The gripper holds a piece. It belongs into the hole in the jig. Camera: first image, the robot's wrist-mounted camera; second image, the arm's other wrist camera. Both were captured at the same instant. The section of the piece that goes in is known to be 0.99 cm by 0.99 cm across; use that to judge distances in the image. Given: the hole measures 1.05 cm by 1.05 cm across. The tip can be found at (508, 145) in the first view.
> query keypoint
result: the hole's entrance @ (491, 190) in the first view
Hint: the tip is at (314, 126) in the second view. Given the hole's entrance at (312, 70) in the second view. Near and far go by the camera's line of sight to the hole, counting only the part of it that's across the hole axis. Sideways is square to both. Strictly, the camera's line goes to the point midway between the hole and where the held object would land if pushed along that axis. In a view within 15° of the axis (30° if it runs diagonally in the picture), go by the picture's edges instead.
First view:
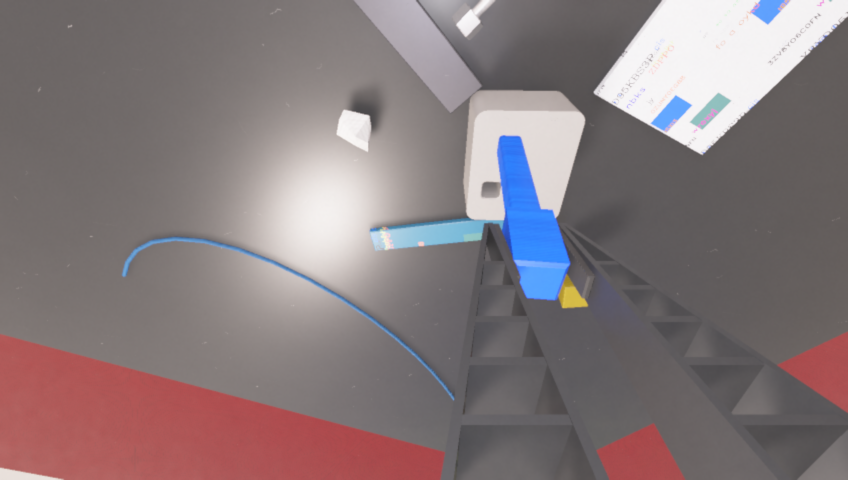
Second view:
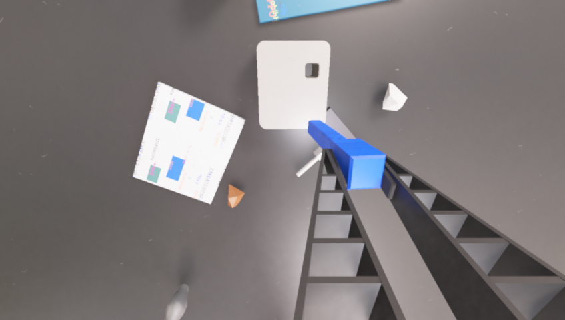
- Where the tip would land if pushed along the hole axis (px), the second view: (309, 119)
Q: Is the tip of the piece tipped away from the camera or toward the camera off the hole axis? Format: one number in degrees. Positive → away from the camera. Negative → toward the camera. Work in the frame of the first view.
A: -0.6
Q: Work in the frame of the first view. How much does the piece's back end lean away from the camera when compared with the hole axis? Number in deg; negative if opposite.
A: +0.6
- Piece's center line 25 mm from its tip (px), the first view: (514, 174)
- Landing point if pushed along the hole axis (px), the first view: (501, 126)
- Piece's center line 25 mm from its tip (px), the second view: (324, 135)
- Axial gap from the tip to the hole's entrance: 24 mm
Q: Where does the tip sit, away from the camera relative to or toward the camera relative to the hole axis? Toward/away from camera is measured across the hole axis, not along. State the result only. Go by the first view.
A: Toward
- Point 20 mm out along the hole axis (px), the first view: (495, 210)
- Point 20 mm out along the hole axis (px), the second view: (317, 71)
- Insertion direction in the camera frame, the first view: [0.04, -0.60, 0.80]
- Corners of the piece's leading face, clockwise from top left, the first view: (499, 134), (522, 135), (518, 156), (496, 155)
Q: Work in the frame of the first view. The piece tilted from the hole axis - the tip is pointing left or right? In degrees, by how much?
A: 4.1° right
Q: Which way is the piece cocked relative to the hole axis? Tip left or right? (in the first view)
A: Right
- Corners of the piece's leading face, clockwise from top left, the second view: (308, 120), (321, 119), (321, 133), (307, 133)
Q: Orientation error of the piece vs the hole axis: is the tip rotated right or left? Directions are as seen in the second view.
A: Left
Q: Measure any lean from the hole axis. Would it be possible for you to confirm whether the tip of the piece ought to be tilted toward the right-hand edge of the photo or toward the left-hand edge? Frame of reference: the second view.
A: It ought to be tilted toward the right-hand edge.
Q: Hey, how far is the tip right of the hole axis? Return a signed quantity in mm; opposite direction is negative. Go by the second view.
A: -1
